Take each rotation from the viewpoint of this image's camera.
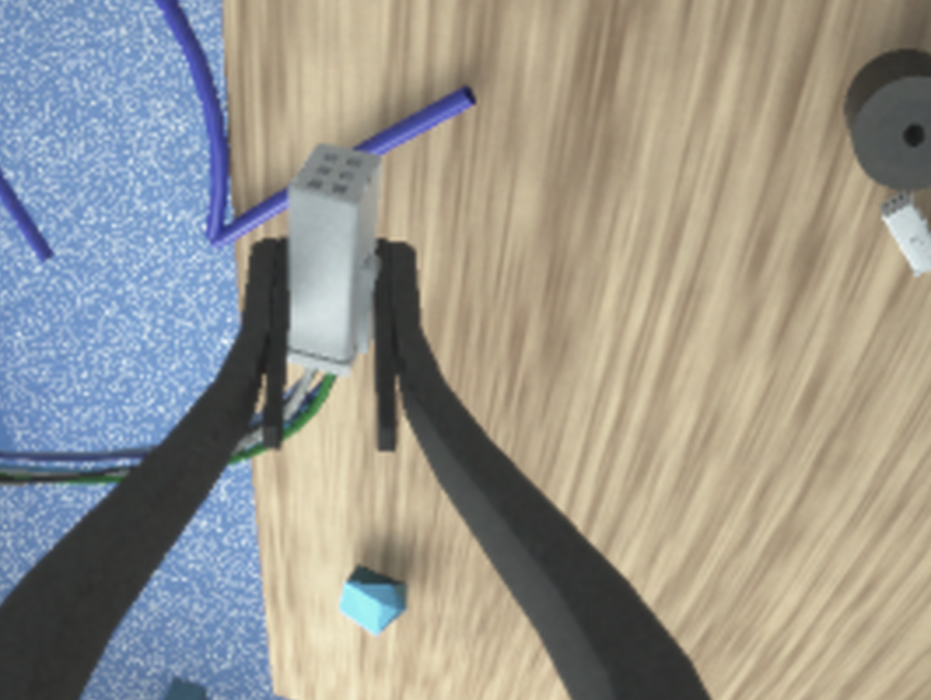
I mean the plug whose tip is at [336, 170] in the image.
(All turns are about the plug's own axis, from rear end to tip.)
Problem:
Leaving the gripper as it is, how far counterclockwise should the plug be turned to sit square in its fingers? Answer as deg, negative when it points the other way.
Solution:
17
